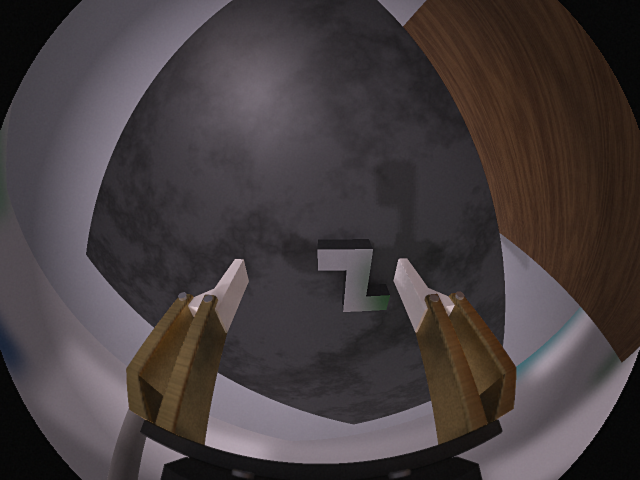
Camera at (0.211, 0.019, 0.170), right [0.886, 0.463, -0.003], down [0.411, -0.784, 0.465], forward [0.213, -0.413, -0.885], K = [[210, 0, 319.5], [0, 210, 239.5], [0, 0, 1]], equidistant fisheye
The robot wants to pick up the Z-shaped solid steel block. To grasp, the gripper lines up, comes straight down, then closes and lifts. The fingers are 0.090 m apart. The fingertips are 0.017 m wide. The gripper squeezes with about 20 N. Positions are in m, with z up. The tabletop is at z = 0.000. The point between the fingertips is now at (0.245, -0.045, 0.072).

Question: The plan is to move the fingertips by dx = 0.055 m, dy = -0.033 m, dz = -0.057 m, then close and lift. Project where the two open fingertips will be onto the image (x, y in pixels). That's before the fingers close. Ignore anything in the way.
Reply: (309, 282) and (400, 280)

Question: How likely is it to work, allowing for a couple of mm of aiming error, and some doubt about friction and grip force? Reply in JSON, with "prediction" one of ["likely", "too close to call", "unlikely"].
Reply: {"prediction": "likely"}

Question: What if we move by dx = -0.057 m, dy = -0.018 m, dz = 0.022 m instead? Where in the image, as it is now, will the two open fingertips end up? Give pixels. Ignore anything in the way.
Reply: (149, 271) and (291, 280)

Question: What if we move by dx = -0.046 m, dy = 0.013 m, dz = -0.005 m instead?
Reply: (189, 219) and (341, 216)
